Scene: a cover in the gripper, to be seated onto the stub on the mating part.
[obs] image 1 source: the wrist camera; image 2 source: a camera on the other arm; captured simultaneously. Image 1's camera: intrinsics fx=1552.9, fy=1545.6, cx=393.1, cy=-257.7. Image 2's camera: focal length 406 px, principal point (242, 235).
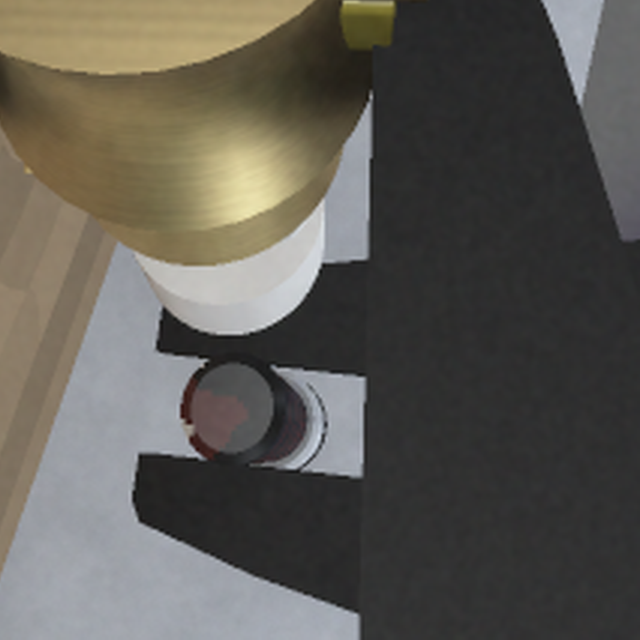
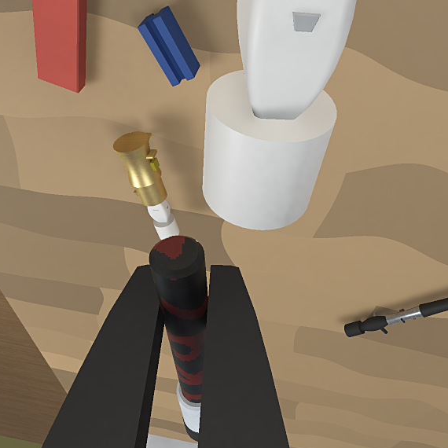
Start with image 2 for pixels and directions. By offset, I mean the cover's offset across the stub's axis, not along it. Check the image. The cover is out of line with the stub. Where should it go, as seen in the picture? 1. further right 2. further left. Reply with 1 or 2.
2

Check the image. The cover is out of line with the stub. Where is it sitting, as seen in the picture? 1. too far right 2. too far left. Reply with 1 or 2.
1

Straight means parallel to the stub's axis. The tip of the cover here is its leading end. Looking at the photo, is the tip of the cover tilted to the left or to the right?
To the left.

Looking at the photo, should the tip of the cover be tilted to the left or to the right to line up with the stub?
To the right.

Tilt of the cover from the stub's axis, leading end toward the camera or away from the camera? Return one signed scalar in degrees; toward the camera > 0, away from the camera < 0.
-1

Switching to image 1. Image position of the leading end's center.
(233, 239)

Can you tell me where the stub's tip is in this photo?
(232, 407)

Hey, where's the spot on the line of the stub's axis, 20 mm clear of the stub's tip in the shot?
(206, 399)

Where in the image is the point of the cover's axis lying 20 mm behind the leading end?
(216, 167)

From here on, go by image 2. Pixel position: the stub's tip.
(176, 252)

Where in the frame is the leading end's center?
(255, 191)

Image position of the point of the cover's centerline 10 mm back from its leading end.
(269, 119)

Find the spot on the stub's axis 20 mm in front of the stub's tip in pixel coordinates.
(156, 128)

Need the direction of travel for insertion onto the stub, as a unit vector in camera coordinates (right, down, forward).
[-0.02, 0.66, 0.75]

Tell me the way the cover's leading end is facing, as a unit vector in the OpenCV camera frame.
[-0.11, 0.64, 0.76]

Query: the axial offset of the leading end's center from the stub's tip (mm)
11

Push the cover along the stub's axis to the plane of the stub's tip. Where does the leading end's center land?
(252, 249)

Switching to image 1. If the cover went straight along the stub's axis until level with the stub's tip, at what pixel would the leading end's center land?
(244, 257)
